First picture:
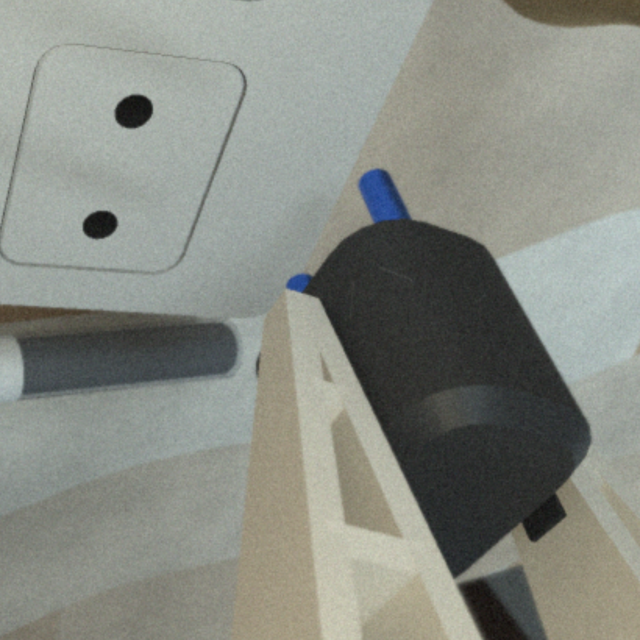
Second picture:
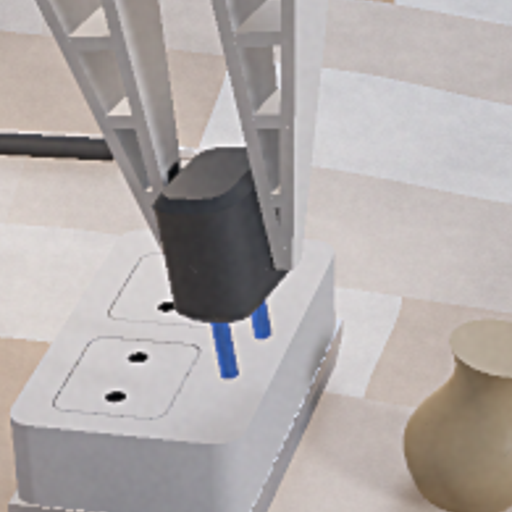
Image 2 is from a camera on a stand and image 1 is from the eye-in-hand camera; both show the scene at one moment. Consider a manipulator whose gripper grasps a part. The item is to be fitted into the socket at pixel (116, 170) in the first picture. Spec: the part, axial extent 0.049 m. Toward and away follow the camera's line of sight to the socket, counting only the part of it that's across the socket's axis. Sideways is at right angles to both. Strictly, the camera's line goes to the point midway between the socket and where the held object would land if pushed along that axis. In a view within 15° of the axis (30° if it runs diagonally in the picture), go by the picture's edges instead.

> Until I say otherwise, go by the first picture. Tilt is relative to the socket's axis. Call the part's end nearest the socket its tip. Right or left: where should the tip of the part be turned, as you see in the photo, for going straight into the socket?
left
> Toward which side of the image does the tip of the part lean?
Right
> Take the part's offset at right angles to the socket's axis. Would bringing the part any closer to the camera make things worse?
No
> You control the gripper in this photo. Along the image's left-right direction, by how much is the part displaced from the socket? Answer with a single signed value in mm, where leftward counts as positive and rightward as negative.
-24 mm
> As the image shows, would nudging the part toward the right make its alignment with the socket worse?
Yes
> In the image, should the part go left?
Yes
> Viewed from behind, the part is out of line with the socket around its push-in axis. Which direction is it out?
Clockwise
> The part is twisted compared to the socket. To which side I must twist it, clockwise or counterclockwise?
Counterclockwise
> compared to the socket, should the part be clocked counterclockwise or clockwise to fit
counterclockwise
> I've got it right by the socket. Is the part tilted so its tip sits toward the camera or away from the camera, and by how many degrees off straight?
Tip away from the camera, 5°
